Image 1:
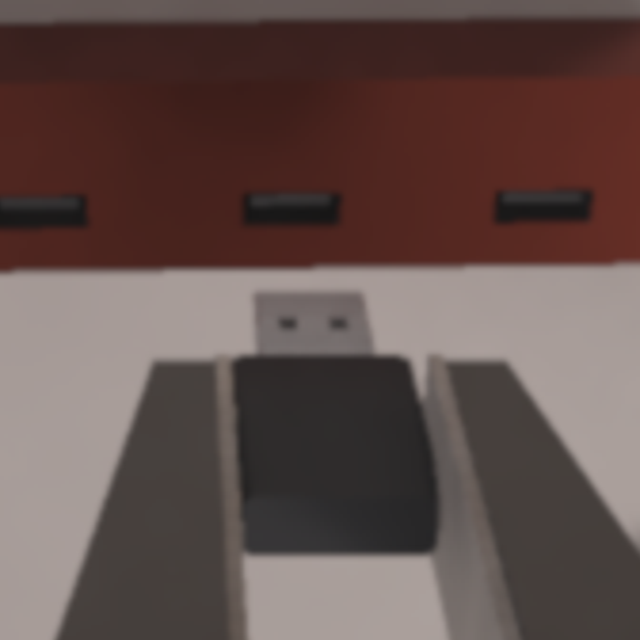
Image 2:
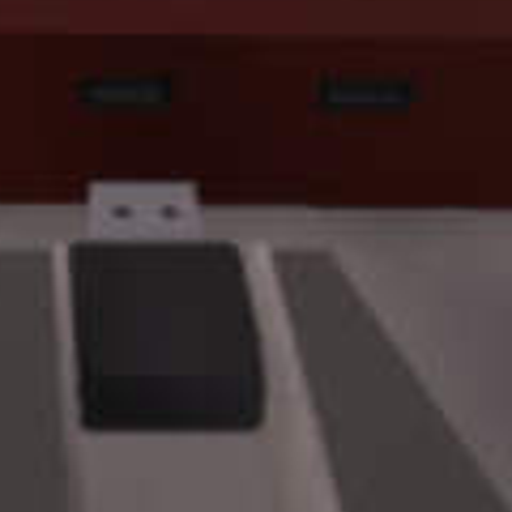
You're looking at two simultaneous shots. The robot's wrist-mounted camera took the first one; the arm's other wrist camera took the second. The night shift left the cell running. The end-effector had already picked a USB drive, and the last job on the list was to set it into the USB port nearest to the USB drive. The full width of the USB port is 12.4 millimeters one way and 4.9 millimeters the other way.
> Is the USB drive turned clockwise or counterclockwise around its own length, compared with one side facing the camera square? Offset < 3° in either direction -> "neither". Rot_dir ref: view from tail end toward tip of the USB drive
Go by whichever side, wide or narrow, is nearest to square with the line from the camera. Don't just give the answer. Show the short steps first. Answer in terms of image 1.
Across its tip, its midline runs from (252, 307) to (362, 307)
Square to the camera, that would run from (253, 314) to (361, 300)
So it's rolled about 9° clockwise
=> clockwise
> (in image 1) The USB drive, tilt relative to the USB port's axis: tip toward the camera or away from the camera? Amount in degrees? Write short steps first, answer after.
Tip at (307, 307)
30 mm back along its center line: (338, 514)
If it were straight, that would be at (345, 512)
The difference has a component of 1.4 px away from the camera
At about 8.63 px/mm, that's 1.4 / 8.63 = 0.2 mm
Its tail end leans asin(0.2 / 30) = 0° that way
=> 0°
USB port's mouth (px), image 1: (291, 209)
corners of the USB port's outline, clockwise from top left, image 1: (241, 193), (342, 191), (340, 225), (241, 227)
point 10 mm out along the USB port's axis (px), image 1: (300, 256)
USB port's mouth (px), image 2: (126, 92)
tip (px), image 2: (140, 197)
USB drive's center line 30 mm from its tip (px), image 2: (169, 392)
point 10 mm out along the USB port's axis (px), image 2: (131, 137)
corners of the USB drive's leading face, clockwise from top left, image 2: (89, 181), (193, 181), (191, 213), (88, 213)
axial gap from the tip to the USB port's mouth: 20.6 mm
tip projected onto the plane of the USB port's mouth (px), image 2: (129, 97)
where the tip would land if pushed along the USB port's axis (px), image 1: (288, 204)
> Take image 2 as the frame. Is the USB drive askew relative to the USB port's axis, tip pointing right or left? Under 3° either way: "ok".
ok
